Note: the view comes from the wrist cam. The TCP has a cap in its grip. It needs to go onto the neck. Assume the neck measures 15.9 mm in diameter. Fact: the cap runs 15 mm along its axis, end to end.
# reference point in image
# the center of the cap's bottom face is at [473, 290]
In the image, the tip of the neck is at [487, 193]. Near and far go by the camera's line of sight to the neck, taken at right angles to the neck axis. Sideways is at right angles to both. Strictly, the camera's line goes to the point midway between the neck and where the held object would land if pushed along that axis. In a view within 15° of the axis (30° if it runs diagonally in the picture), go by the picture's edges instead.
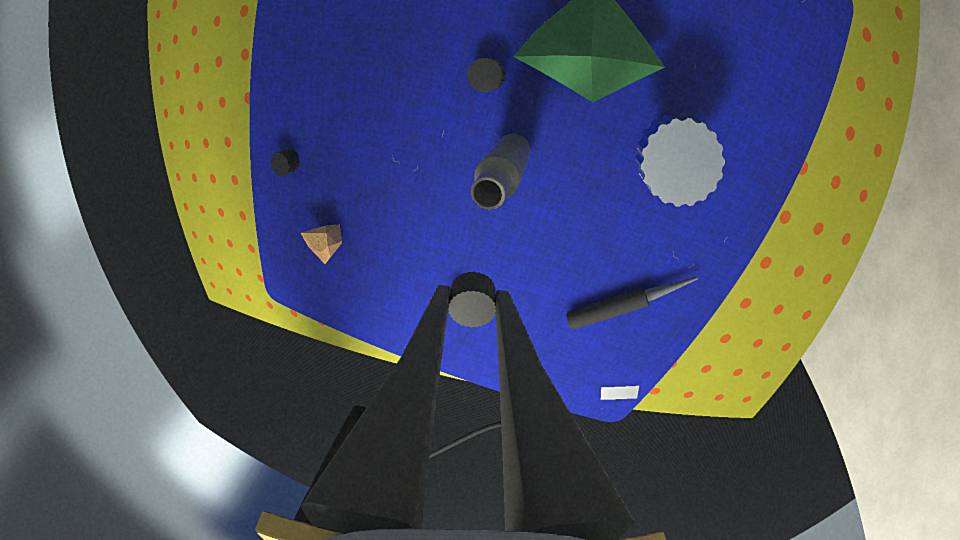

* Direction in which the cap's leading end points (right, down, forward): [0.02, -0.55, 0.84]
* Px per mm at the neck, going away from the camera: 2.0
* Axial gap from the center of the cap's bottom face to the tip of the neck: 13 mm
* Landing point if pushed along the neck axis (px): [479, 275]
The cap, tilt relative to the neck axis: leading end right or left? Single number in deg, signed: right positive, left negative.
-12
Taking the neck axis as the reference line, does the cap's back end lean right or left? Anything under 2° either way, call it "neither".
Right
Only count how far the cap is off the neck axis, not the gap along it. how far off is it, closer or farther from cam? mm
farther, 43 mm
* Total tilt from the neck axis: 12°
